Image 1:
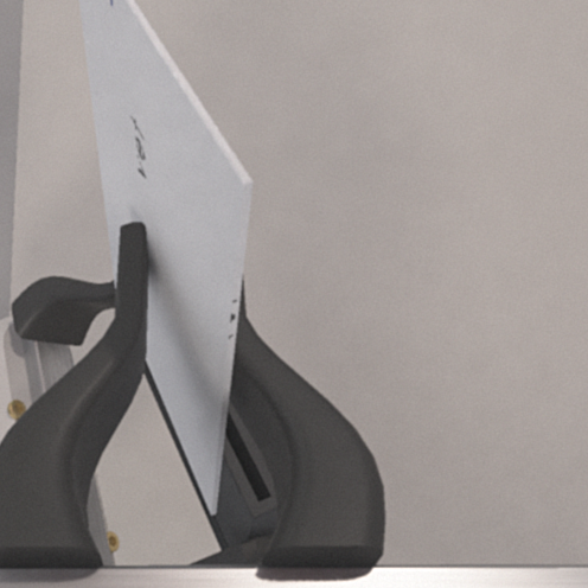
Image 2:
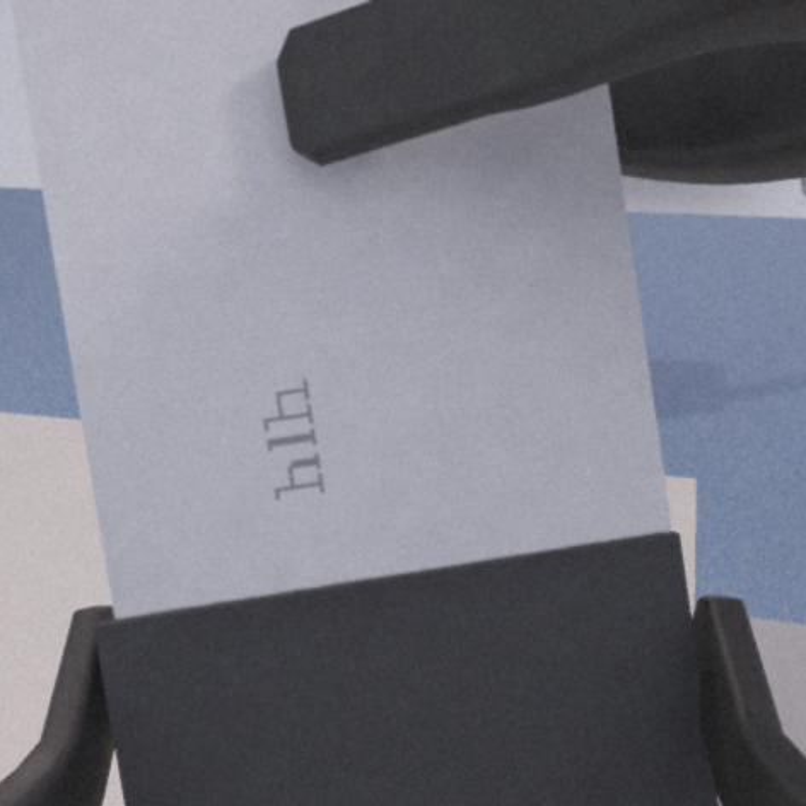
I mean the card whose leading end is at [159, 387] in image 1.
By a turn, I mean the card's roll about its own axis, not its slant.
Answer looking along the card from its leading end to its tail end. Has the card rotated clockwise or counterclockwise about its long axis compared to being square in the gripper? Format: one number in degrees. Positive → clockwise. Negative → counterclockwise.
21.6
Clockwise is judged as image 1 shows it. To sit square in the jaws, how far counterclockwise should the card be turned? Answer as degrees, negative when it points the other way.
-21.6
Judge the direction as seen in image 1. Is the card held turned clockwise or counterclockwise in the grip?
counterclockwise
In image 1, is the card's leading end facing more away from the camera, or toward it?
away
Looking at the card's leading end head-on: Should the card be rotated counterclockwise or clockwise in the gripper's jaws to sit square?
counterclockwise
